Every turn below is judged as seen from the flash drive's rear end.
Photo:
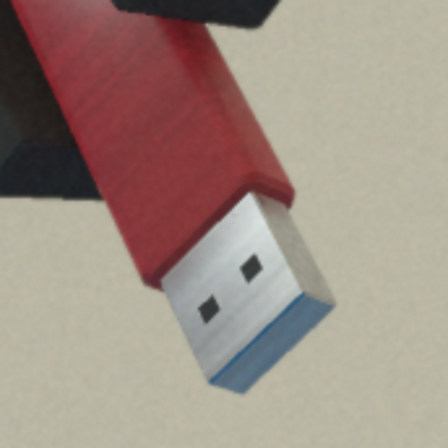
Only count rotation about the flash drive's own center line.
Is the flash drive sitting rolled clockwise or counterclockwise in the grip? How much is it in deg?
10° counterclockwise
